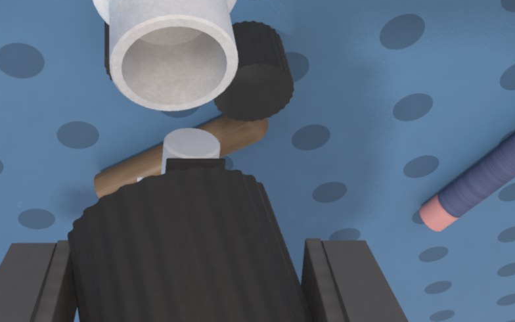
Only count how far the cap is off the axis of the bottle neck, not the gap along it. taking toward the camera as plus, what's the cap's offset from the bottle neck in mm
-2.5 mm
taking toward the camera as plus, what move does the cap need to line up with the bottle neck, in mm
+2.5 mm
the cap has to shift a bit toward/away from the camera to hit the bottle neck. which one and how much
toward, 2.5 mm
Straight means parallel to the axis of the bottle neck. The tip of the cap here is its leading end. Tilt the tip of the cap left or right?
Right
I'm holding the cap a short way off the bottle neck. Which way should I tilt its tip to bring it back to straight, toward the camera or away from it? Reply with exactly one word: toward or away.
away
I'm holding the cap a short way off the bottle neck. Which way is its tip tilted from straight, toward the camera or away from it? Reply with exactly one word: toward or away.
toward
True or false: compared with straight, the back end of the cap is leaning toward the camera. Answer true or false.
false
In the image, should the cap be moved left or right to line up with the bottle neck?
Right
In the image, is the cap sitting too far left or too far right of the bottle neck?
Left
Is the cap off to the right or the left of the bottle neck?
It's off to the left.
